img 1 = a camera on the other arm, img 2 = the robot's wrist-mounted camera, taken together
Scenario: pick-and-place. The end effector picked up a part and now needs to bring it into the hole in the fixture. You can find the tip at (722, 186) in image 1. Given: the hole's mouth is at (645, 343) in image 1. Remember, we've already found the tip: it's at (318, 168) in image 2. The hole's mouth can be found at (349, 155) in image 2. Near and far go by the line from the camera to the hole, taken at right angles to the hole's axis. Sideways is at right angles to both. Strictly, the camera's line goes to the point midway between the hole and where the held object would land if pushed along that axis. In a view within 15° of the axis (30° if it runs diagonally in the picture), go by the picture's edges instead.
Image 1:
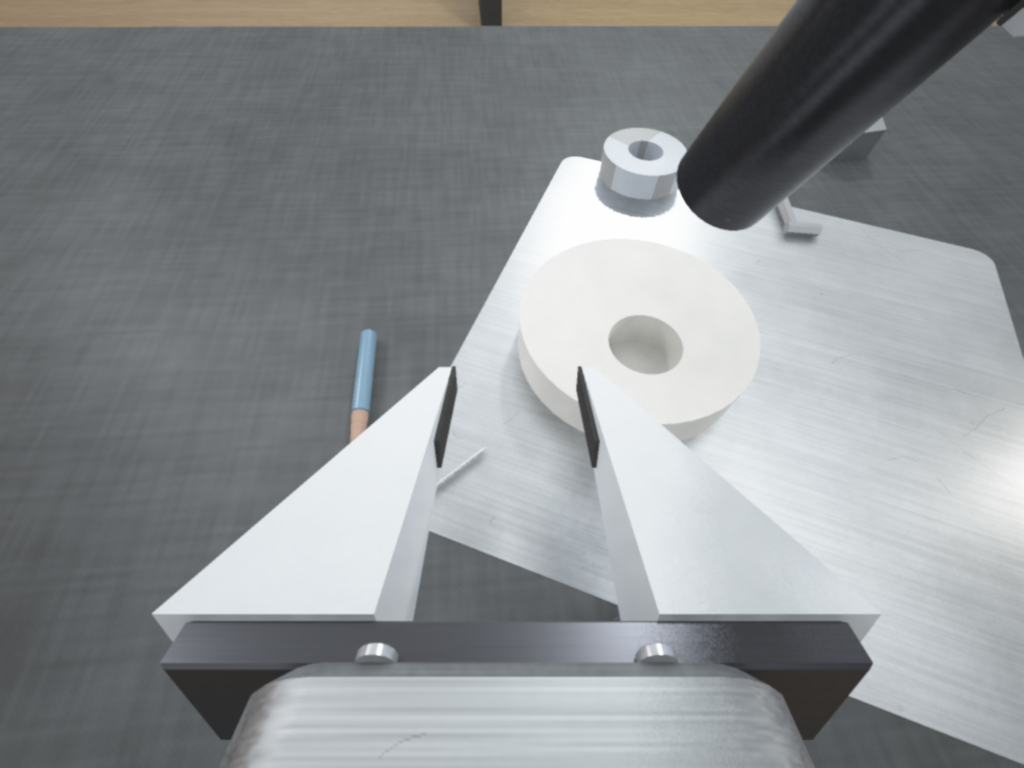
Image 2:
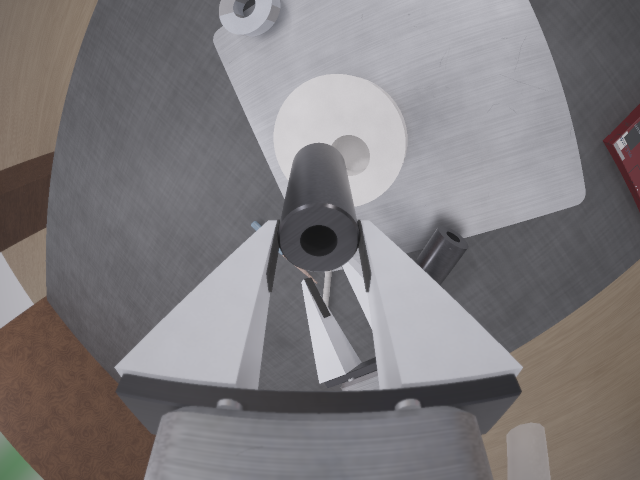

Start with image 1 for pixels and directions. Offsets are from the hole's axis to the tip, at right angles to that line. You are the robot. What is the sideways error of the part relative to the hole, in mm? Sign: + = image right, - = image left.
+2.0 mm
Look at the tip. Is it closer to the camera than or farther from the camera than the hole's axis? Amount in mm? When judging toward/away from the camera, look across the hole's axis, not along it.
6.2 mm farther
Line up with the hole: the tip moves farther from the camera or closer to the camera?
Closer
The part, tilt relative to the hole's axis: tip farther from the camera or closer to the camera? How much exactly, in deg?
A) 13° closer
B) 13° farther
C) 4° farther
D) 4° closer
B
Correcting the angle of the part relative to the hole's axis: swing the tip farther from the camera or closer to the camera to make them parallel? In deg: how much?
13° closer
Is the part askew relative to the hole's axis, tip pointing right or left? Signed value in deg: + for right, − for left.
-16
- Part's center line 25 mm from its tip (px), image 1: (782, 122)
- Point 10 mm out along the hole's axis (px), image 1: (652, 328)
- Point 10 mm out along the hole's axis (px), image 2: (346, 158)
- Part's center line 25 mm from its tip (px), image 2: (318, 186)
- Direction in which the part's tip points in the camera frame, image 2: [0.00, -0.53, 0.85]
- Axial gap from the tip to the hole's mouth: 73.5 mm
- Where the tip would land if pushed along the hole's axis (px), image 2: (349, 147)
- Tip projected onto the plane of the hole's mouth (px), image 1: (654, 335)
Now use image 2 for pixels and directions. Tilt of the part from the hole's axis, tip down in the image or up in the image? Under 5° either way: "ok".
Up
